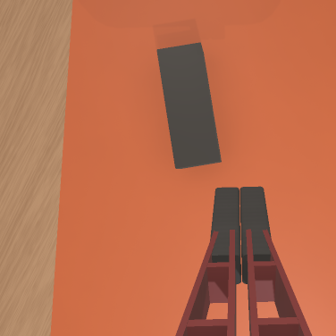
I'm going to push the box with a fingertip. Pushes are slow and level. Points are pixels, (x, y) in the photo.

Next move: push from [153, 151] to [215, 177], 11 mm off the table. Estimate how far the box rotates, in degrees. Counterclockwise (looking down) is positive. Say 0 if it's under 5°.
25
